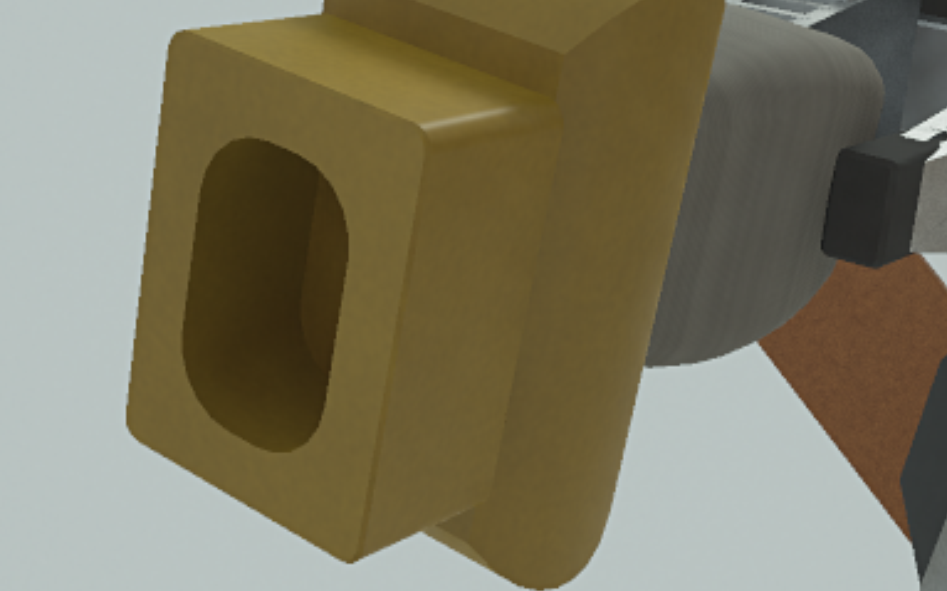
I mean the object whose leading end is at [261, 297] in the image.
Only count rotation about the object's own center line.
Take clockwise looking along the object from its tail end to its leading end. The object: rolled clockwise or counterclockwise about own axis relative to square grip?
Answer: Counterclockwise
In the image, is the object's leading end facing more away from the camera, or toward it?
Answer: Toward
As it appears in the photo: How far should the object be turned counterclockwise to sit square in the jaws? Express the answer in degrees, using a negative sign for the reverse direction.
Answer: 6
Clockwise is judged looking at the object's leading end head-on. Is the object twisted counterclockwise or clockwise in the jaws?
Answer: Clockwise
